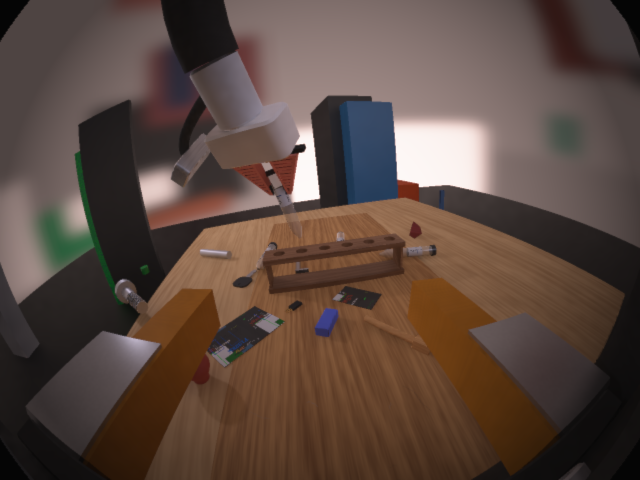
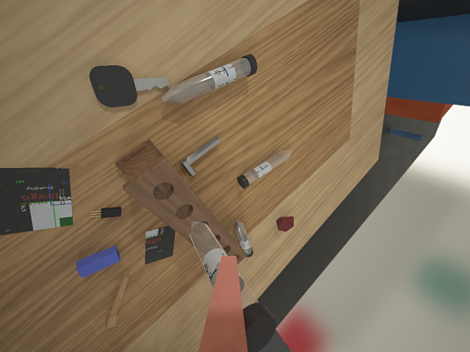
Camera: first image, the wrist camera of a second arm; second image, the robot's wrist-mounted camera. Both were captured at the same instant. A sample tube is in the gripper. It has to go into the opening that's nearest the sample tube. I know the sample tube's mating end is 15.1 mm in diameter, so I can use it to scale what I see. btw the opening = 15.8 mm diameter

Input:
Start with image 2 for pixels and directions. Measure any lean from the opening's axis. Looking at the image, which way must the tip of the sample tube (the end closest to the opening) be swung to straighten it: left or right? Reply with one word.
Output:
left

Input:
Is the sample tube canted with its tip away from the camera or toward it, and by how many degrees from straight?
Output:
Tip away from the camera, 15°

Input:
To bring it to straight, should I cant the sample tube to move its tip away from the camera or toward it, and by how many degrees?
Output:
Tip toward the camera, 15°
